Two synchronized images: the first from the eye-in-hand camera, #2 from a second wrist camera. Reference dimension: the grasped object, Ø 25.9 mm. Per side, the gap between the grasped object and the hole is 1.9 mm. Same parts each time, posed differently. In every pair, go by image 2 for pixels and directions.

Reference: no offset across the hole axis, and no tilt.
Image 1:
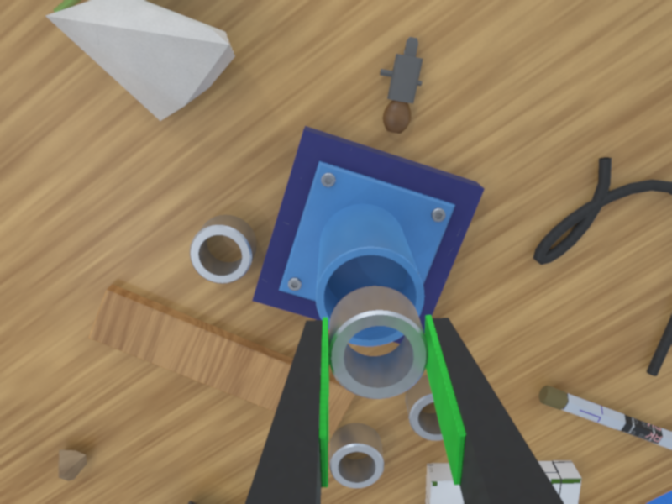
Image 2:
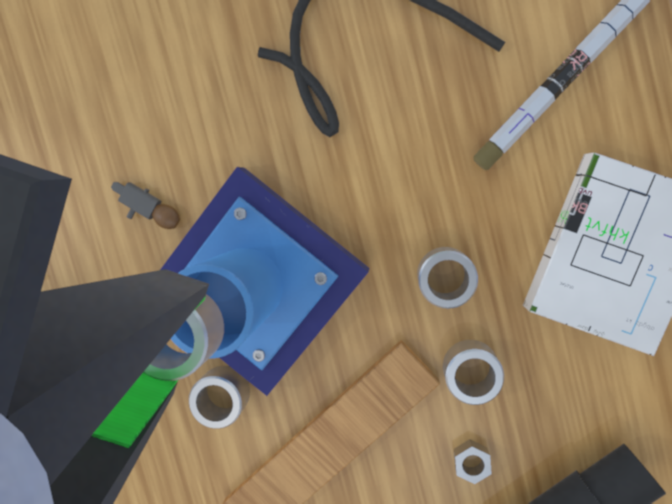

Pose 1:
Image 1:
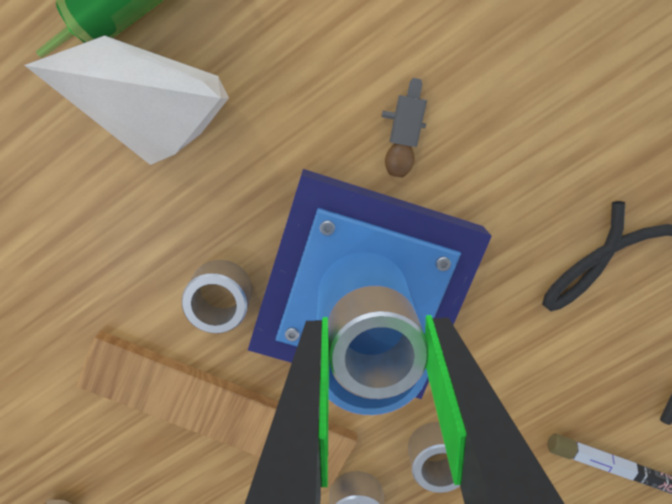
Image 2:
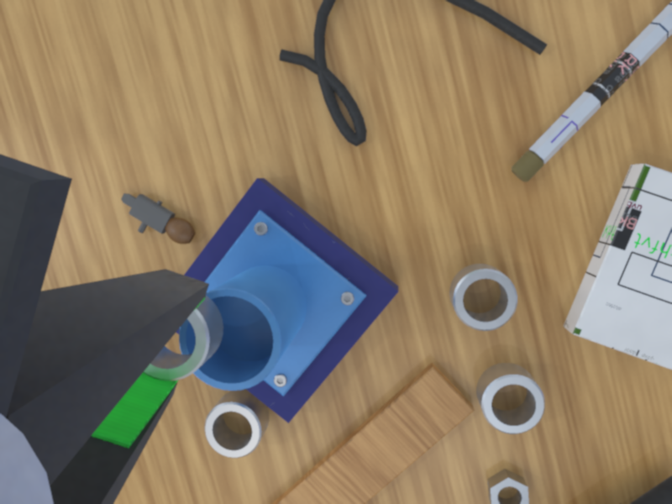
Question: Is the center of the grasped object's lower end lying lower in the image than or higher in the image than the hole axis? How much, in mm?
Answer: 4.9 mm higher

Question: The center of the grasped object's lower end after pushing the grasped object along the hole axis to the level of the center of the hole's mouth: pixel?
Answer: (188, 324)

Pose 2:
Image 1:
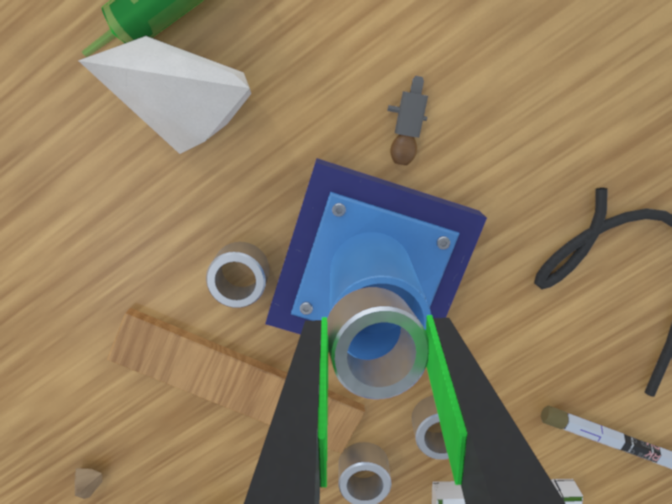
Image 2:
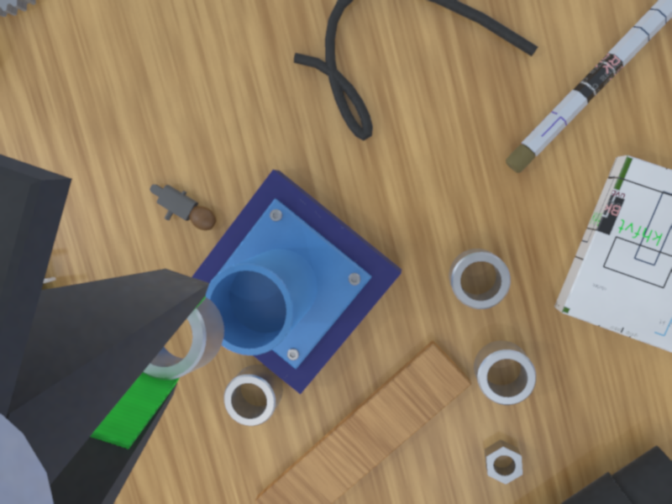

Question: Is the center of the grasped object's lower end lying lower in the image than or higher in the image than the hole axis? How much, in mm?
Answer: 1.2 mm lower

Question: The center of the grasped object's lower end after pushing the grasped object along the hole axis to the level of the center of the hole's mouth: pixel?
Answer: (215, 312)

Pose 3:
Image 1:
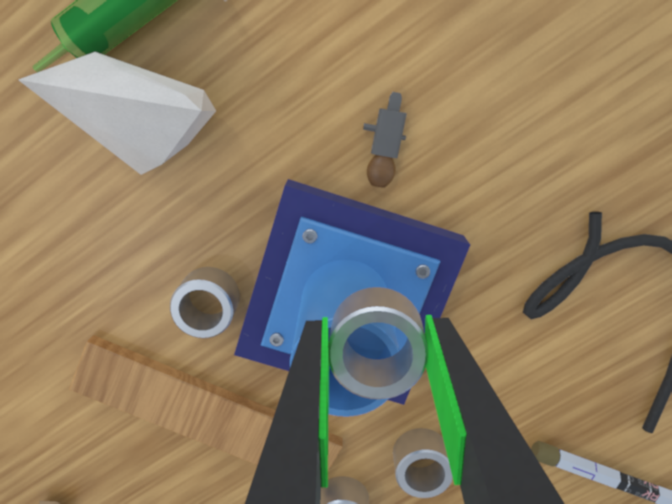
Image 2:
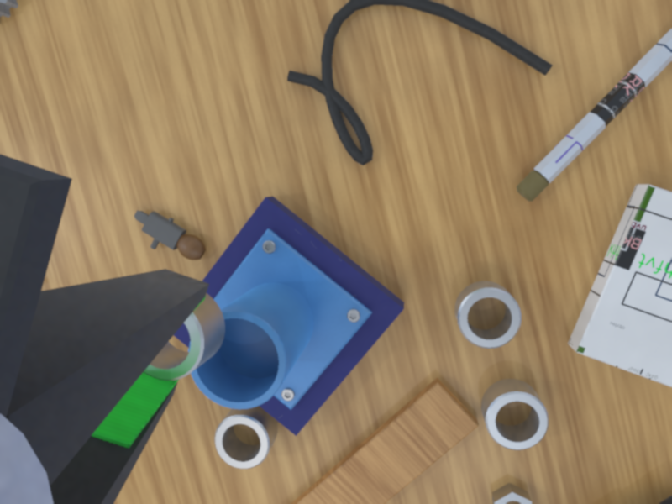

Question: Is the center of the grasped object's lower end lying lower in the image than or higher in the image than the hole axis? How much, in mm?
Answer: 14.3 mm higher

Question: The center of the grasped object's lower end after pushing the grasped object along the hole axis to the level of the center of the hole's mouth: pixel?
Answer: (197, 318)
